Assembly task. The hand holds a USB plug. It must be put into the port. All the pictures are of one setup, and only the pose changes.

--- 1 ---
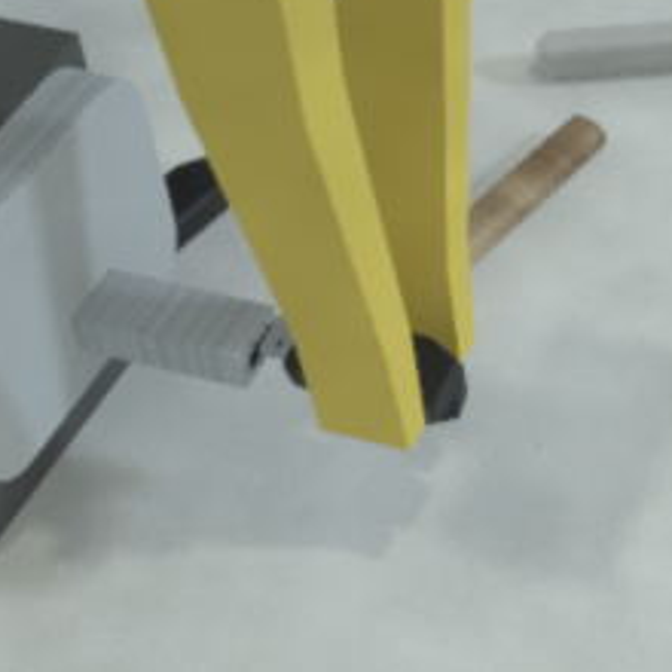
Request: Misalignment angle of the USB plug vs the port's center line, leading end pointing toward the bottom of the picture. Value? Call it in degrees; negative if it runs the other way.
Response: -4
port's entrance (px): [260, 347]

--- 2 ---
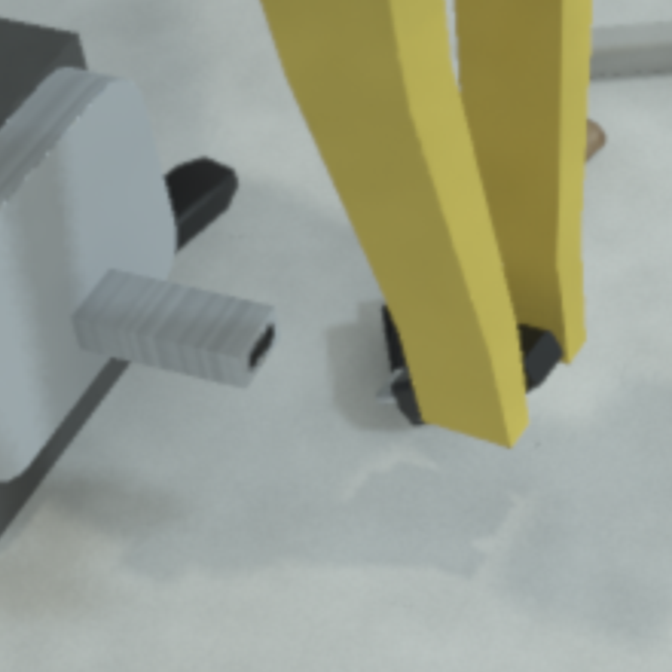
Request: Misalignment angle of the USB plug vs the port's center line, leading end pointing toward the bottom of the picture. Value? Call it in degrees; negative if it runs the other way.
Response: 17
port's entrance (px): [260, 347]

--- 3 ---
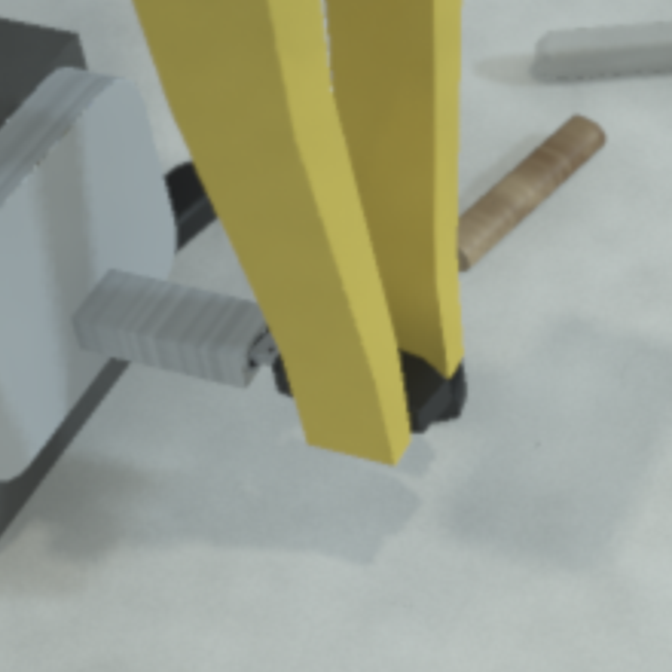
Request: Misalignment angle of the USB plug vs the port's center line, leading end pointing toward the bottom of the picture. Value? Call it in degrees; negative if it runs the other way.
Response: -6
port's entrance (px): [260, 347]

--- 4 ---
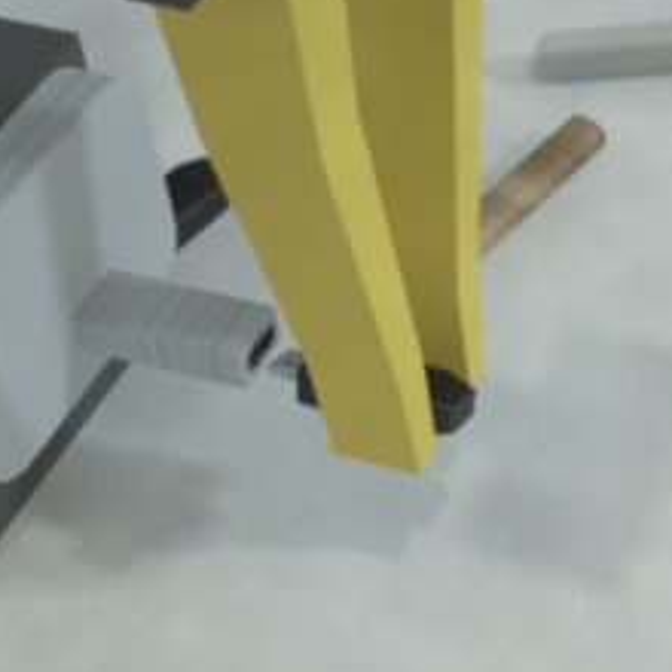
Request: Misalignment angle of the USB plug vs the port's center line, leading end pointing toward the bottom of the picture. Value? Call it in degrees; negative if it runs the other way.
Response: -2
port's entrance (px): [260, 347]

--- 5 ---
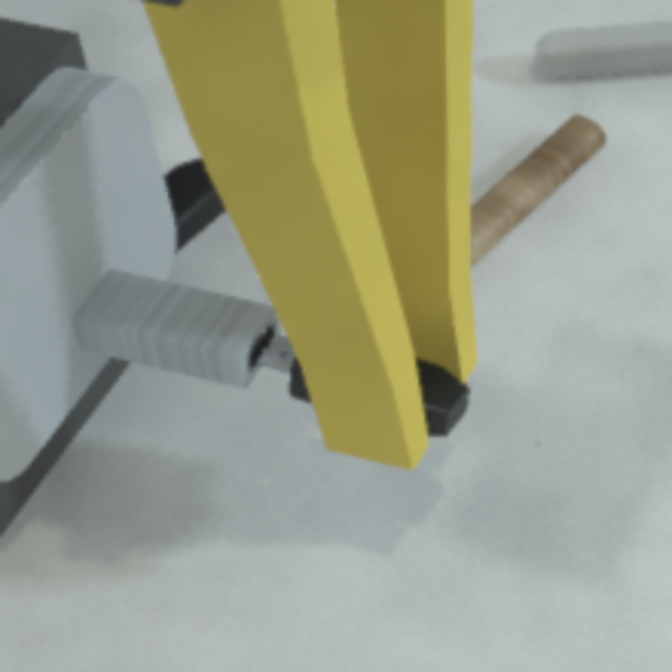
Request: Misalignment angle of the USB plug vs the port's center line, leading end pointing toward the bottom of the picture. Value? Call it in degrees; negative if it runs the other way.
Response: -5
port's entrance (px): [260, 347]

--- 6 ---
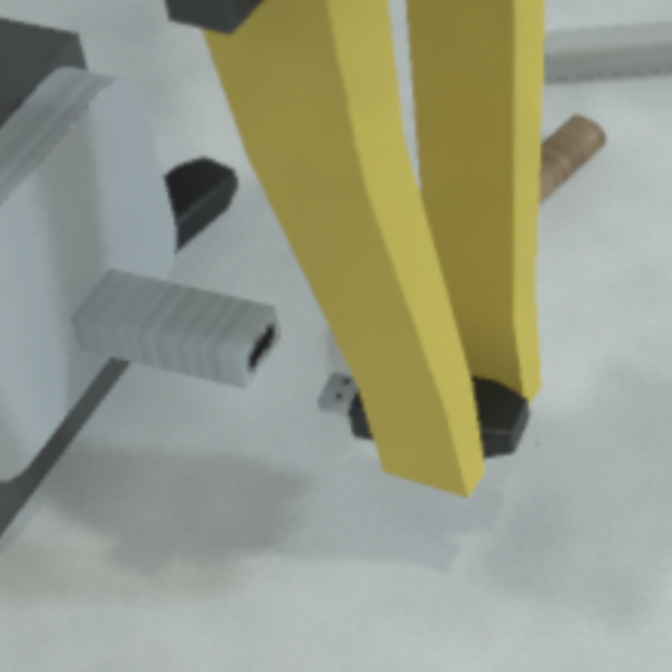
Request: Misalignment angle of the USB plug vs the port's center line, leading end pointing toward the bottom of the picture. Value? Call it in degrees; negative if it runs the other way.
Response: 3
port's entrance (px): [260, 347]
